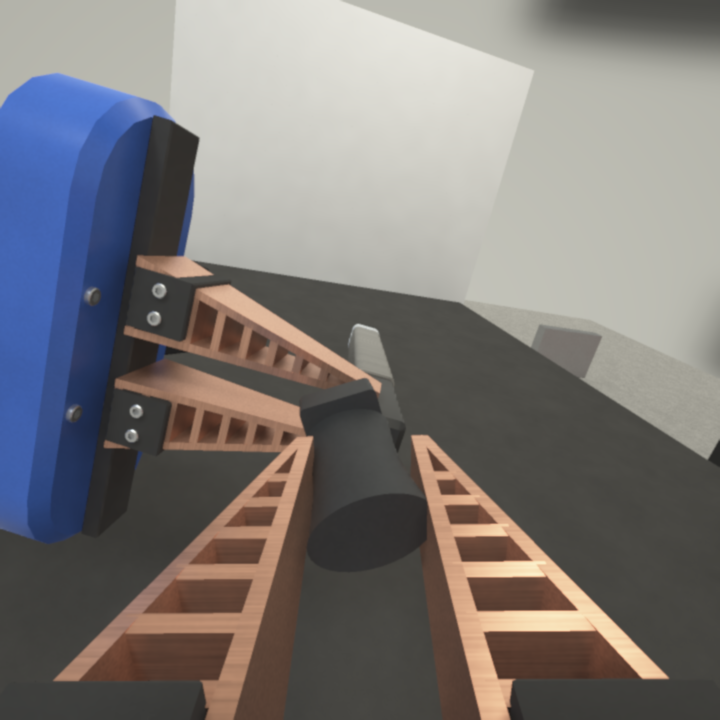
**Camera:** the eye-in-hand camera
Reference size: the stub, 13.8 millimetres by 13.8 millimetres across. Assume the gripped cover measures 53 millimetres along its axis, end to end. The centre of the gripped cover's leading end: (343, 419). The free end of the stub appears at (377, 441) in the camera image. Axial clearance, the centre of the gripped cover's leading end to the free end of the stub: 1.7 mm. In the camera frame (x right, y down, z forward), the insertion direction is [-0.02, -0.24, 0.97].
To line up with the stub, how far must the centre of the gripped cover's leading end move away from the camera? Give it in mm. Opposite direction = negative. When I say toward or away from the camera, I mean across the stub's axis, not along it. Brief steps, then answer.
Leading end at (343, 419), stub at (377, 441)
Gap along the axis ≈ 1.7 mm
Pushed straight on, it lands at (343, 417)
Its miss has a component of 26.6 px nearer to the camera
Scale that way ≈ 3.37 px/mm
Offset = 26.6 / 3.37 = 7.9 mm
Answer: 7.9
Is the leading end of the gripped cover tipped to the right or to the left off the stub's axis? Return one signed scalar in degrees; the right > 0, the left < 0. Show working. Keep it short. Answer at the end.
Leading end at (343, 419)
50 mm back along its center line: (369, 521)
If it were straight, that would be at (338, 531)
The difference has a component of 31.5 px to the right
At about 6.08 px/mm, that's 31.5 / 6.08 = 5.2 mm
Its rear end leans asin(5.2 / 50) = 6° that way, so its leading end points to the left
Answer: -6
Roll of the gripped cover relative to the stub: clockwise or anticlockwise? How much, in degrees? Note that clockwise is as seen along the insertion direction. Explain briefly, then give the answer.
Across its leading end, its midline runs from (308, 429) to (377, 408)
Matched to the stub, that would run from (308, 411) to (376, 427)
So it's rolled about 32° anticlockwise
Answer: 32° anticlockwise
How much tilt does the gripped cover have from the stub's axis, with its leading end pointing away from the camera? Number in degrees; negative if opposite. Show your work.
If it were straight, the gripped cover would be seen about 21° from end-on
It's seen about 20° from end-on
Its rear end leans 21 - 20 = 1° nearer to the camera, so its leading end points further from the camera
Answer: 1
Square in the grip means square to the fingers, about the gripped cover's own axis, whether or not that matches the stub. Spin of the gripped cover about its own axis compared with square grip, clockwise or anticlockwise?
anticlockwise
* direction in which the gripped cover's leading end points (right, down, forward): [-0.12, -0.21, 0.97]
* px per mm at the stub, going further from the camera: 3.3
